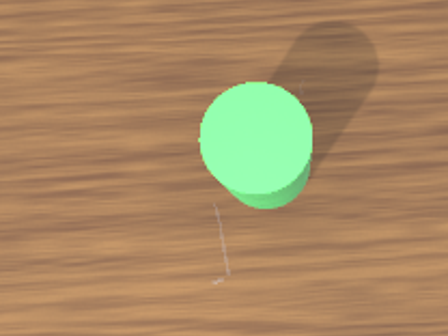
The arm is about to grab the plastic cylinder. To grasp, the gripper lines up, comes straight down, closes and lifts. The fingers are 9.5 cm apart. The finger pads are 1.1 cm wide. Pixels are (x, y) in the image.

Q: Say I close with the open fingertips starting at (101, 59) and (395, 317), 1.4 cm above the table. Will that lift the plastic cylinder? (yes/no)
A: yes
